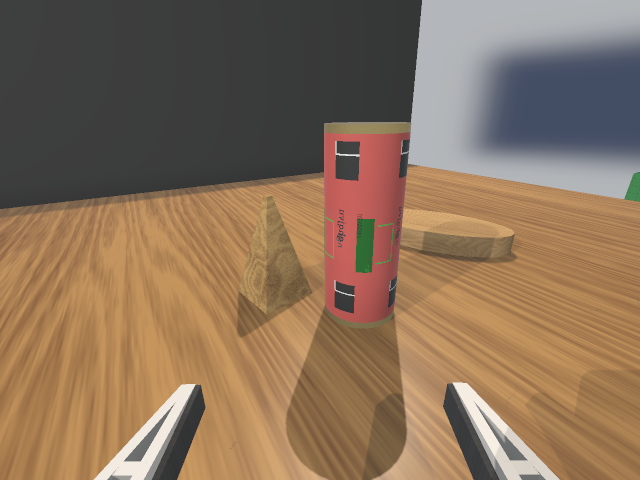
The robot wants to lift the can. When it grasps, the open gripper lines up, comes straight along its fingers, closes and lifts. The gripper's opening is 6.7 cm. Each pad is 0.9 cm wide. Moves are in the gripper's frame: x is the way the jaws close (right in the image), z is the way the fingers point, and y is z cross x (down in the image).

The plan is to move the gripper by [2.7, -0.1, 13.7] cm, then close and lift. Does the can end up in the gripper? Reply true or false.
true
